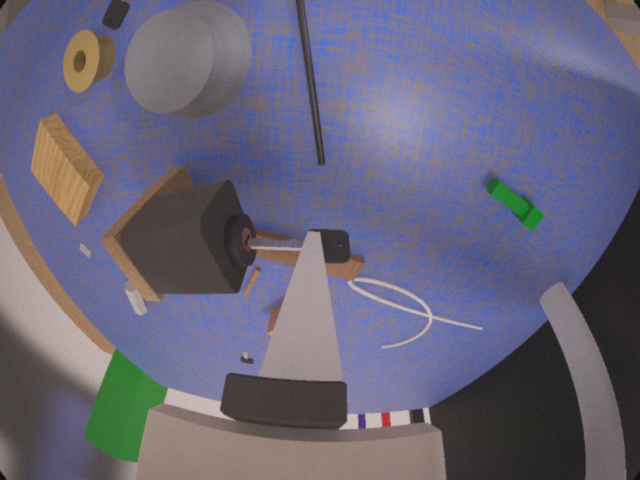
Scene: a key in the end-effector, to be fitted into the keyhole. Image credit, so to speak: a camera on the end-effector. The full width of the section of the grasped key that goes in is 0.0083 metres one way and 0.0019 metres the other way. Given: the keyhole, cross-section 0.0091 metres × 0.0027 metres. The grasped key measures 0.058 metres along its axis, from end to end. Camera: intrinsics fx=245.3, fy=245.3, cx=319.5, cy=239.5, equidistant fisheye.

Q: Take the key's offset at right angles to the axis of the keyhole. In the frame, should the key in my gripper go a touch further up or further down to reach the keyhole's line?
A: up

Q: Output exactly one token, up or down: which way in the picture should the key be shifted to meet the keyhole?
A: up

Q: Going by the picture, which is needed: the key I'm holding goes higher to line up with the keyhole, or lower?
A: higher

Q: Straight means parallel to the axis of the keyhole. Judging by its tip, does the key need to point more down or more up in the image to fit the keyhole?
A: down

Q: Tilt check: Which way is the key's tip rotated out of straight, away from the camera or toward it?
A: The tip is rotated 6.0° toward the camera.
